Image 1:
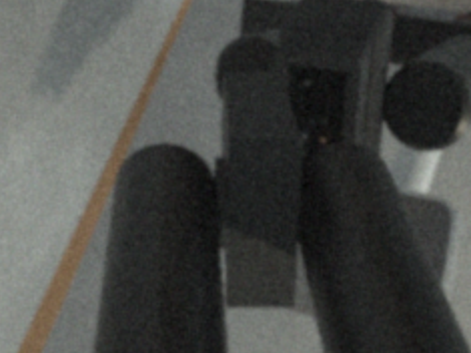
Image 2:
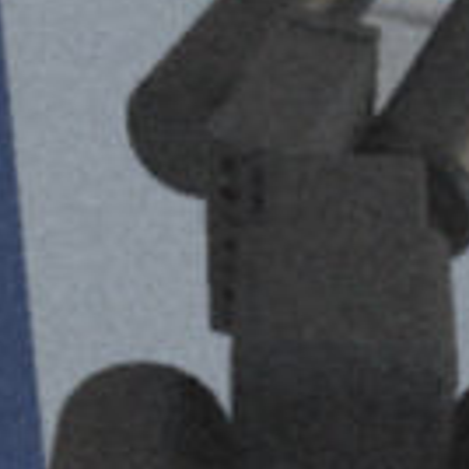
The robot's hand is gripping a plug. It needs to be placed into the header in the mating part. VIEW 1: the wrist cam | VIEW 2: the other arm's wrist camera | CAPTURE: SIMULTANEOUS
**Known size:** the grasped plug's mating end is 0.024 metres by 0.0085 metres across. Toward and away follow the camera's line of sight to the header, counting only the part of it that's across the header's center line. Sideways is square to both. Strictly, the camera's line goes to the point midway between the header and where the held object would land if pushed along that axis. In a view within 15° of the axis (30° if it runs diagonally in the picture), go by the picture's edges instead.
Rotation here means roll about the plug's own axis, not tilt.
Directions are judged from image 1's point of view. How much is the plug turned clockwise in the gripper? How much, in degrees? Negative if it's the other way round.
0
